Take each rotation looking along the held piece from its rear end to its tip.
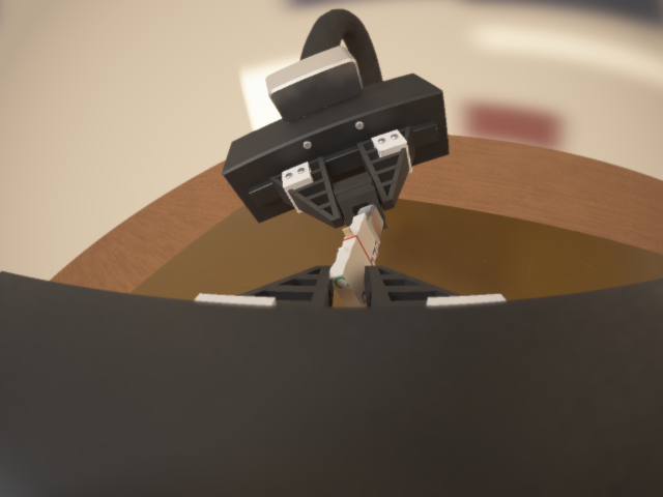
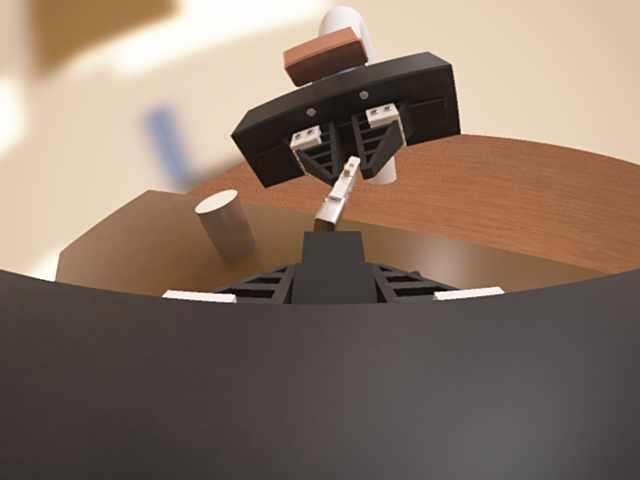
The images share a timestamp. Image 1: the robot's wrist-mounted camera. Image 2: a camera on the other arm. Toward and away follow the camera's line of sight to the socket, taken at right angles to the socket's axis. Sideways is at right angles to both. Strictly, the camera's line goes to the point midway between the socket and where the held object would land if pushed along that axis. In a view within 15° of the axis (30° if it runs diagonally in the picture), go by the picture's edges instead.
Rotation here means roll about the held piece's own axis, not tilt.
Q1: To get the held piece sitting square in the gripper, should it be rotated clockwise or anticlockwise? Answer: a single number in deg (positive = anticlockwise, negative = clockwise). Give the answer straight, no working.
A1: -28
